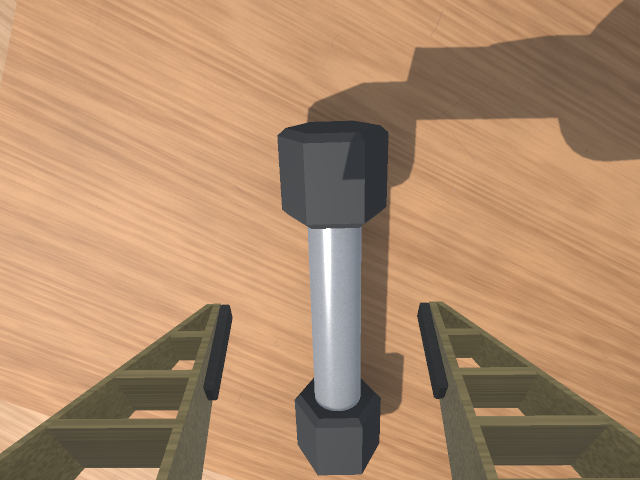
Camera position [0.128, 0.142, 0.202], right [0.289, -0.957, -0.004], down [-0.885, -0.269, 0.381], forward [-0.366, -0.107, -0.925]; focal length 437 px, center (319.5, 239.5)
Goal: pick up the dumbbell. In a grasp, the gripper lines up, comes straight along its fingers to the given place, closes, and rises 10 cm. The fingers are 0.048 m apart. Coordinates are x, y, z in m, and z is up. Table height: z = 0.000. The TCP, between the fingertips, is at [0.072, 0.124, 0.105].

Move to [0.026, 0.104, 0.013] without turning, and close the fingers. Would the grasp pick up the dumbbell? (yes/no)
yes

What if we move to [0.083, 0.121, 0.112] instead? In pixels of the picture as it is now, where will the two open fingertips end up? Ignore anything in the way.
[250, 289] and [456, 287]

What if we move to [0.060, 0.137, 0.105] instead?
[174, 334] and [355, 332]

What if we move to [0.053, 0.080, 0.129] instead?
[381, 479] and [588, 478]

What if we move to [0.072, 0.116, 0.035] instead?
[283, 224] and [401, 222]
